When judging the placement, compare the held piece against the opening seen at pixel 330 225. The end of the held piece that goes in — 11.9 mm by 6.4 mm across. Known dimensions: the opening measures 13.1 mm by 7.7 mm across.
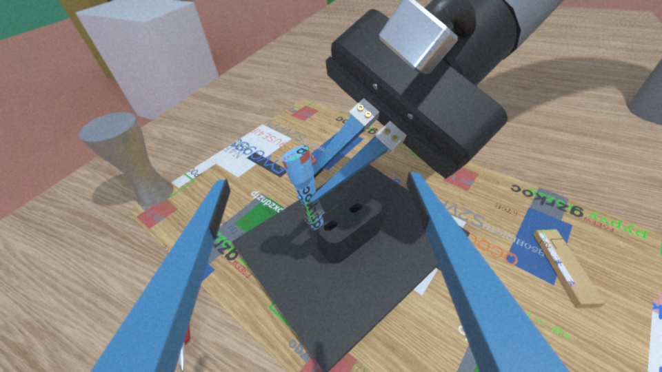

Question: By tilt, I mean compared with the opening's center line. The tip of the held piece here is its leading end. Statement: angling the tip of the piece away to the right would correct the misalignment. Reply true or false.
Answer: false
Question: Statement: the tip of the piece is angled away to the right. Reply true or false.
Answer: true
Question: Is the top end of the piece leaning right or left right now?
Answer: Left
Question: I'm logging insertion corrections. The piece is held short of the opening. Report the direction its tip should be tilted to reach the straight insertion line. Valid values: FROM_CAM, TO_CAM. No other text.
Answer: FROM_CAM
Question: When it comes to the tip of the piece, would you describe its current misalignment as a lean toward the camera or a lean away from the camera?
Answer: Toward
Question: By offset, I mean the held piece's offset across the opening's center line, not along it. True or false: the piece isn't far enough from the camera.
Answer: True
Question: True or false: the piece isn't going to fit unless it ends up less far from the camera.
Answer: False
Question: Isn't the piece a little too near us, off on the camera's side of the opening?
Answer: Yes
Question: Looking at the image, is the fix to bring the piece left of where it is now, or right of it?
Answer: The fix is to bring it right.
